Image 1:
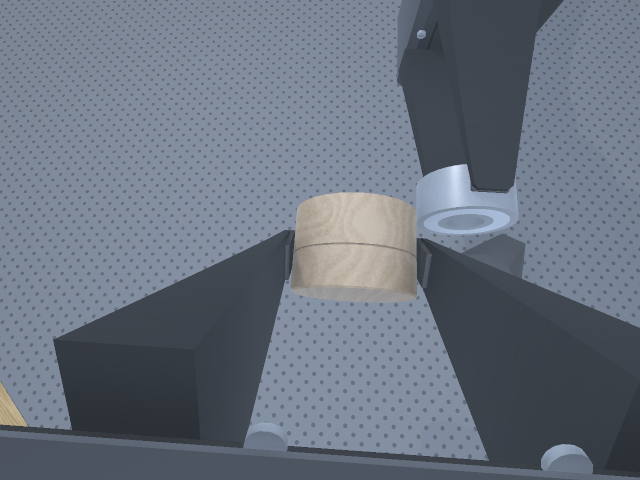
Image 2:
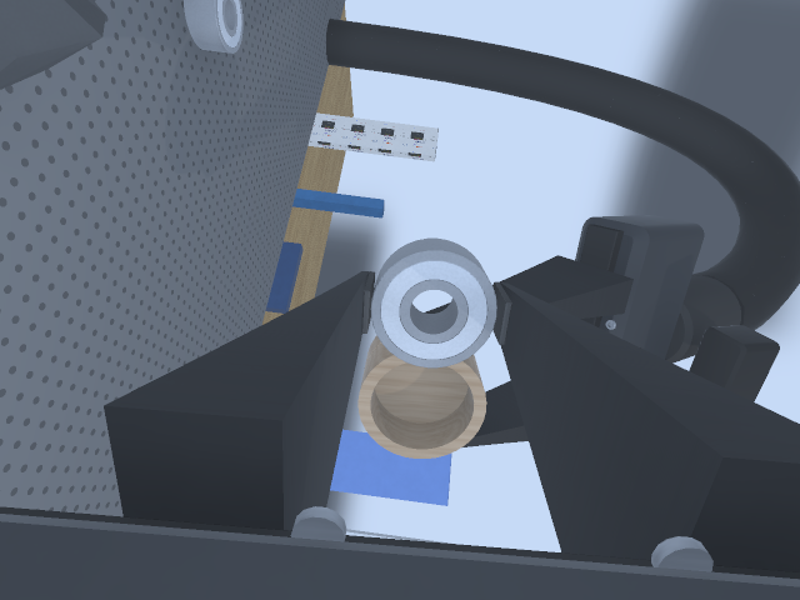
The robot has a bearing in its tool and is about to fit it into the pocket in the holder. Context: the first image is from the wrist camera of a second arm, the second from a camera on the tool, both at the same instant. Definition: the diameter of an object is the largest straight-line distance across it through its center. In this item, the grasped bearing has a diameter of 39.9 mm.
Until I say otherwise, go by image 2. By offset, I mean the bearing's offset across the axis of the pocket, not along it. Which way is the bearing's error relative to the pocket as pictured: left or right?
Right
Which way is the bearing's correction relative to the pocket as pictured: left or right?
Left
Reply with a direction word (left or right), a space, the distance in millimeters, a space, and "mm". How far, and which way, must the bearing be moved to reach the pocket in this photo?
left 6.3 mm
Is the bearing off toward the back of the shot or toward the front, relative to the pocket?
Toward the front
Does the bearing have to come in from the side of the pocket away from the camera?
No
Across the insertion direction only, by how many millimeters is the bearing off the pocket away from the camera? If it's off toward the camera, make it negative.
-46.4 mm
